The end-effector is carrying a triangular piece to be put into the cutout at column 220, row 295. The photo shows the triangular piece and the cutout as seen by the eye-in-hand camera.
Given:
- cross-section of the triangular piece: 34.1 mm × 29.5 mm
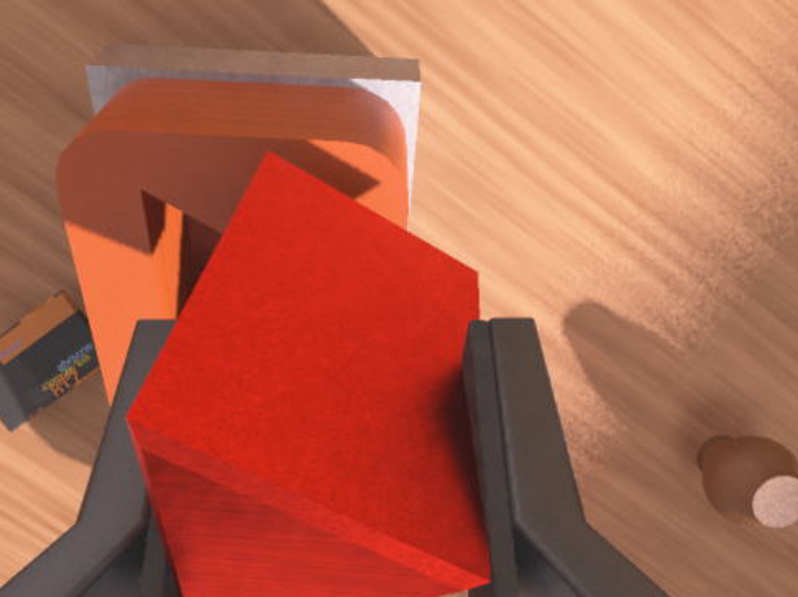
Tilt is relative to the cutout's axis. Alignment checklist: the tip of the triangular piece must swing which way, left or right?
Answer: left
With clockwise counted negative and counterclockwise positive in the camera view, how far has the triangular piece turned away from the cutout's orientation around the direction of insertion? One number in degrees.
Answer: +3°
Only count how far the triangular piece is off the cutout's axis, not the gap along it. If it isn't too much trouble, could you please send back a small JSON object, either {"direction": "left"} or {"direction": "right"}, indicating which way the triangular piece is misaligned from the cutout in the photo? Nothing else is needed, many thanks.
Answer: {"direction": "right"}
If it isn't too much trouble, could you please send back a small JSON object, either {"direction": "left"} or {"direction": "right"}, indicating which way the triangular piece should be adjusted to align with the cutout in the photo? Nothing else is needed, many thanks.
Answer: {"direction": "left"}
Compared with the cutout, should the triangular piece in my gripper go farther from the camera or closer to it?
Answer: It should go farther from the camera.
